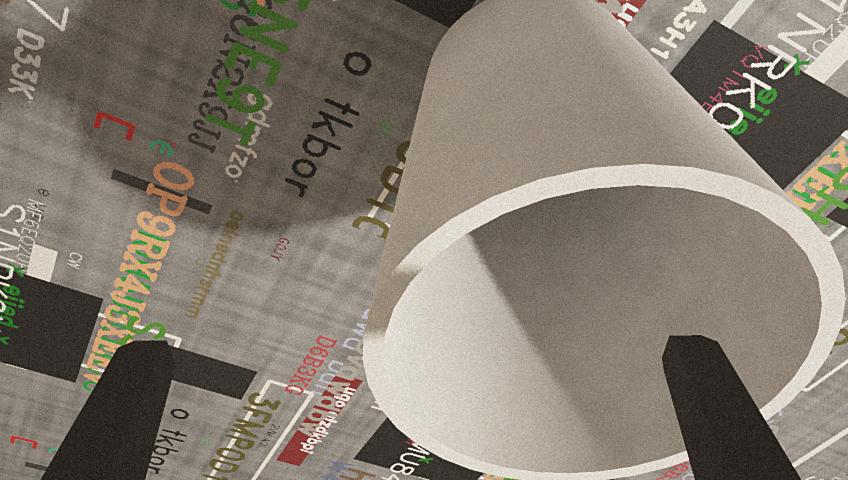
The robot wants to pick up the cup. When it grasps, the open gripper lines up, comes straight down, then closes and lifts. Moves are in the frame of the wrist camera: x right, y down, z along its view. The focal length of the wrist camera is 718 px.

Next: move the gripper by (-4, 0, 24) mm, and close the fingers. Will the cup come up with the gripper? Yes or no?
Yes

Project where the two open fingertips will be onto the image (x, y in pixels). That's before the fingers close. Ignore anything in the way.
(197, 332) and (598, 328)

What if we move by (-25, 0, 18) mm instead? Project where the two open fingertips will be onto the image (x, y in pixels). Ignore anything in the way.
(60, 334) and (479, 330)

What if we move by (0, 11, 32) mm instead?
(230, 385) and (608, 381)

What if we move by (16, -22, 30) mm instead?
(316, 204) and (696, 201)
